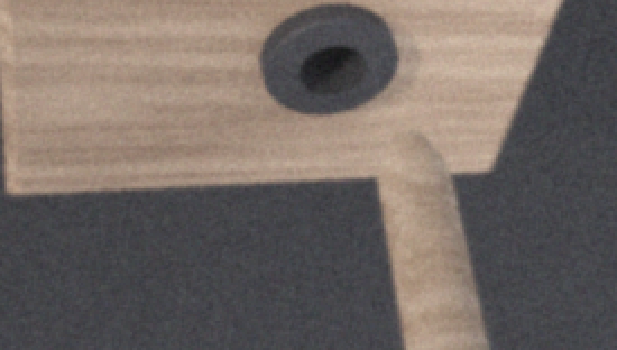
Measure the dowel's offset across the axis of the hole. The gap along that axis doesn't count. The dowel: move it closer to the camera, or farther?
Closer
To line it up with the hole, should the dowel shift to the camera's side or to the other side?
the camera's side
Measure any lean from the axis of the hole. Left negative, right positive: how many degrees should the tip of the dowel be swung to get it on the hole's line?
-5.6°
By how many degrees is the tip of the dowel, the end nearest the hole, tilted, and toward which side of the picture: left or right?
5.6° to the right
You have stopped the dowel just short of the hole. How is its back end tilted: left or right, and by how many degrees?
Left, 5.6°
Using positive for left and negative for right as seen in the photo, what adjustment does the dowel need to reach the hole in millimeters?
+6.1 mm
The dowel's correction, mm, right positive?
-6.1 mm
